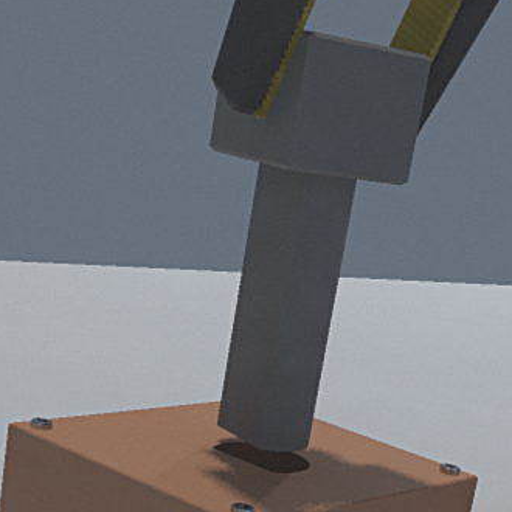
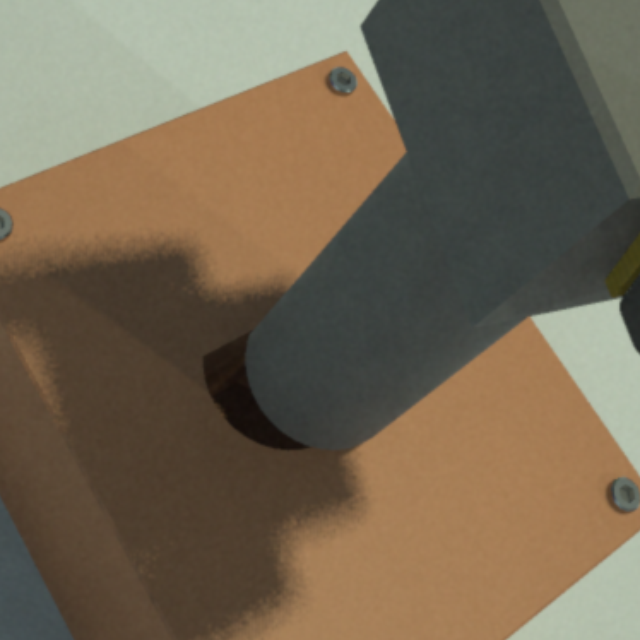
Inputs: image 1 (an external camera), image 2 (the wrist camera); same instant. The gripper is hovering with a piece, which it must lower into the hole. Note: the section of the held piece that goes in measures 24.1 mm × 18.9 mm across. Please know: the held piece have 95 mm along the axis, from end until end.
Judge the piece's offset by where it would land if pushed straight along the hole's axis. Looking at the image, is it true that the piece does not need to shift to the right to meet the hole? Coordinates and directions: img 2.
Yes

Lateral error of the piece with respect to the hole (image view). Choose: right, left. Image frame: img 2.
Right

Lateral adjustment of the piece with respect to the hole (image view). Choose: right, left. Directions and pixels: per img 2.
Left

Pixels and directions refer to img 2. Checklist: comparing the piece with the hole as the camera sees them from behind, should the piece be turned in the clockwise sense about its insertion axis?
No

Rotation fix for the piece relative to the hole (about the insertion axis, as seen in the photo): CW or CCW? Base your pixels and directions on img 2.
CCW
